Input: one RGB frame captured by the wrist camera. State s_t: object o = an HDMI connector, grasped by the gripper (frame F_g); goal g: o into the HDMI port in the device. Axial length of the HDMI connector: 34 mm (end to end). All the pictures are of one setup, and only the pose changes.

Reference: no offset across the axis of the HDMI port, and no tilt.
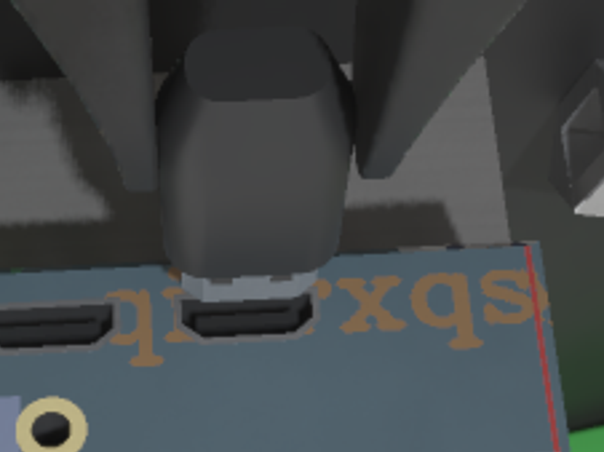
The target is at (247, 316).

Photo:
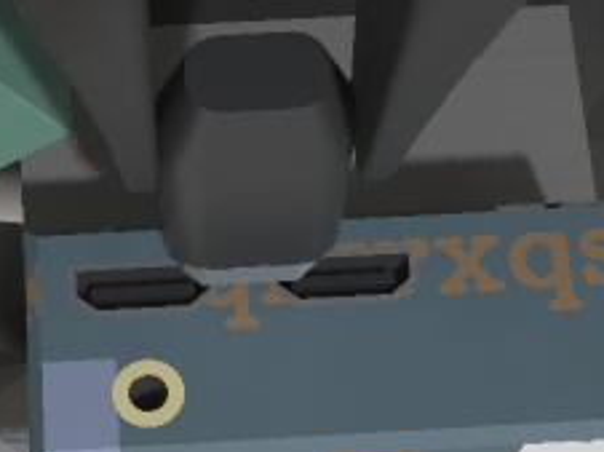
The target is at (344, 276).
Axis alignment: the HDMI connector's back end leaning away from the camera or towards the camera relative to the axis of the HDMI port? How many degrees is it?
Towards, 2 degrees

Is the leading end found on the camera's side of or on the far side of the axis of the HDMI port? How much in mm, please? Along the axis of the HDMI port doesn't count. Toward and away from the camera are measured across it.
Camera's side, 2 mm

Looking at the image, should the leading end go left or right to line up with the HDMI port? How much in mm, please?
Right, 10 mm
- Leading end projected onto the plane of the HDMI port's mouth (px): (248, 283)
